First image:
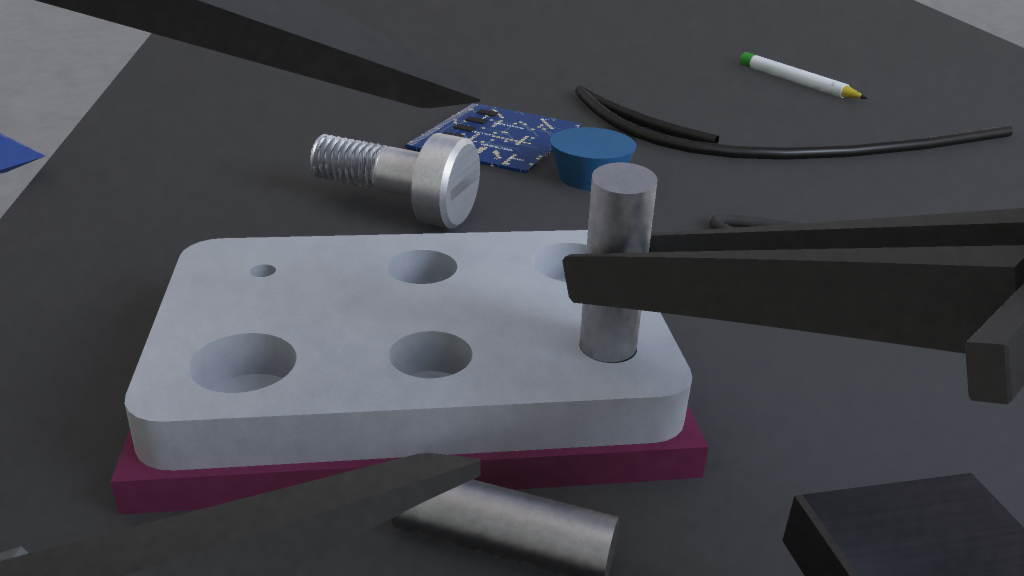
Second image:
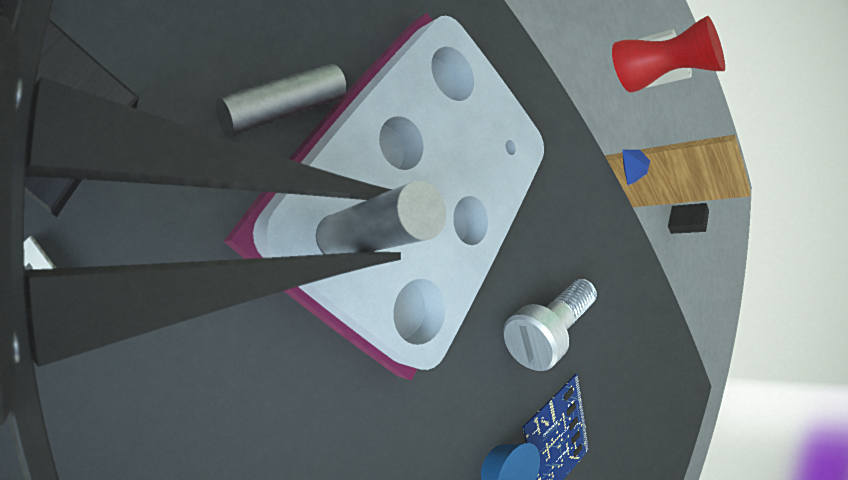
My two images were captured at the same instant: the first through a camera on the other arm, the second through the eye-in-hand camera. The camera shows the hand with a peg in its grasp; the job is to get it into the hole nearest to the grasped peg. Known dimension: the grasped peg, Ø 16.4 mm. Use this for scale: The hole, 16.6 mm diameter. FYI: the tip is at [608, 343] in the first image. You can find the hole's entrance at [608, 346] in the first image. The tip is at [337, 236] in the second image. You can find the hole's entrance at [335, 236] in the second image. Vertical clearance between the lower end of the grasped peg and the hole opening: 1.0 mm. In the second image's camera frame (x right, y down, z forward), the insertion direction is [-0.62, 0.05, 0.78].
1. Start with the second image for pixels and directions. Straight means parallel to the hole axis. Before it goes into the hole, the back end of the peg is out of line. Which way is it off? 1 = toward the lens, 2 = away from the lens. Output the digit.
1

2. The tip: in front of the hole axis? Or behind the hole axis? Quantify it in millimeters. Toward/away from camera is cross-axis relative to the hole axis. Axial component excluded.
0 mm

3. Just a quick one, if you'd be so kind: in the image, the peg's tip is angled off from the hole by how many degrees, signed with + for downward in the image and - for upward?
+5°

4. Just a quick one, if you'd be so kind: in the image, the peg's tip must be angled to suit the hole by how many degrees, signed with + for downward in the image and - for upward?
-5°

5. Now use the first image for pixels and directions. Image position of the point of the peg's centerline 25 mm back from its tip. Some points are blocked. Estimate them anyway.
[615, 271]

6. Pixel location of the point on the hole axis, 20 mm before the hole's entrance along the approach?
[615, 286]

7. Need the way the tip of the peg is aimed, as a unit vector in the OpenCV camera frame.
[-0.01, 0.81, 0.58]

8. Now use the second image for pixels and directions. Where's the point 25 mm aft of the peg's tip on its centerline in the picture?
[370, 226]

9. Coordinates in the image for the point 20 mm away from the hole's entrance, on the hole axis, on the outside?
[363, 233]

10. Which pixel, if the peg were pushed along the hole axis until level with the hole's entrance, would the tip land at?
[335, 236]

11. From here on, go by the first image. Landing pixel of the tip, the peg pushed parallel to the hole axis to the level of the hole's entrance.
[607, 346]

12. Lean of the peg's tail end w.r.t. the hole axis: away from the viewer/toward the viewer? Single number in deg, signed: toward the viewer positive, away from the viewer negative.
6
